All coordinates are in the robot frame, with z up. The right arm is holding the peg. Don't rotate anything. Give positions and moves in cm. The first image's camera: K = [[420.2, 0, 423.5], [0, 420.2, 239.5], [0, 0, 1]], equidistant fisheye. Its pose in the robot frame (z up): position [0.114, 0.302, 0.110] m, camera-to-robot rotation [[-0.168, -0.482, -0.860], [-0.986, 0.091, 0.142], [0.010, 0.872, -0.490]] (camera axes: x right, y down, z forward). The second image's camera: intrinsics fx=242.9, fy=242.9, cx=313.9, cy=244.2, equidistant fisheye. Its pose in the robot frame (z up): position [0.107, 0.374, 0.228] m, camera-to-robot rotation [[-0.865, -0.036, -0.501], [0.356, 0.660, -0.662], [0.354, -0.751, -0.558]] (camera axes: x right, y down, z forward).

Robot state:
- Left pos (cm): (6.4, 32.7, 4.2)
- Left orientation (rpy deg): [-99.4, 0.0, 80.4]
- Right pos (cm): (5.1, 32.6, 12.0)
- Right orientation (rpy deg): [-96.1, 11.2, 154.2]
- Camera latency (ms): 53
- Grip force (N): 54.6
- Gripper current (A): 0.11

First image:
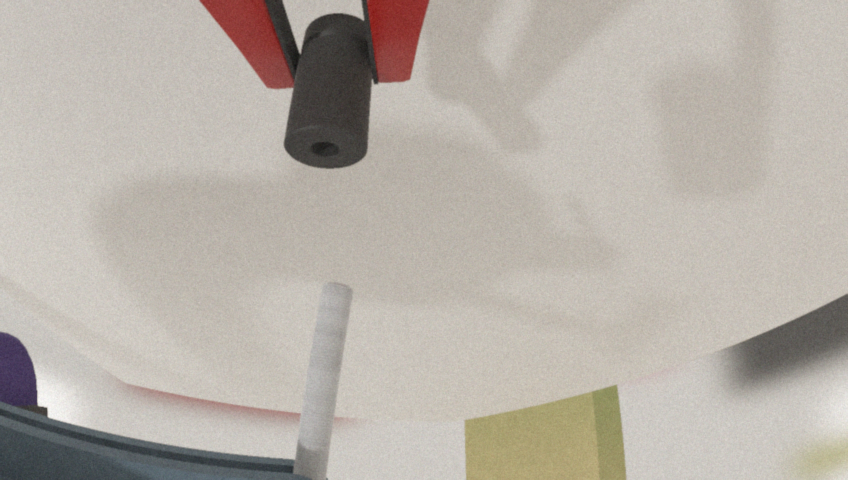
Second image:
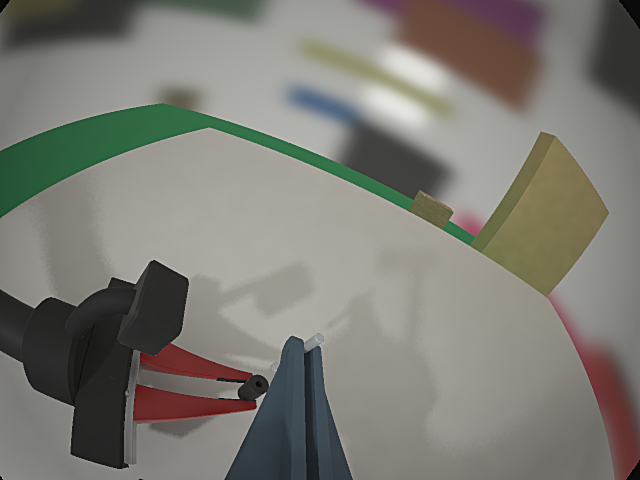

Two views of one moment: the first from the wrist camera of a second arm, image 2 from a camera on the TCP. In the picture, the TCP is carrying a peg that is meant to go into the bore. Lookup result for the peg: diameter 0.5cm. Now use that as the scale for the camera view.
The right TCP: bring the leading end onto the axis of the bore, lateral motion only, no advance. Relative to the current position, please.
(0.1, 0.4, 0.0)
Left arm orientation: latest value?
[-99.4, 0.0, 80.4]
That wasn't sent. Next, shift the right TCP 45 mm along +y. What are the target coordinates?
(5.1, 37.1, 12.0)
